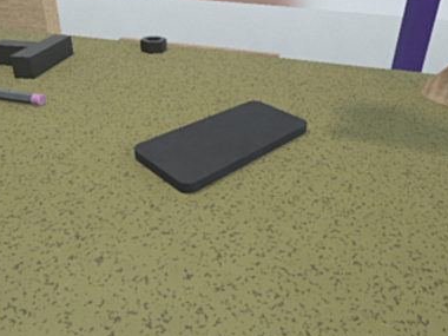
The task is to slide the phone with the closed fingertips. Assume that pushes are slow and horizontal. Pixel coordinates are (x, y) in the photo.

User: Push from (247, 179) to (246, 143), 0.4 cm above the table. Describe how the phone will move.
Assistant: It slides, and turns counterclockwise by about 10° (seen from above).
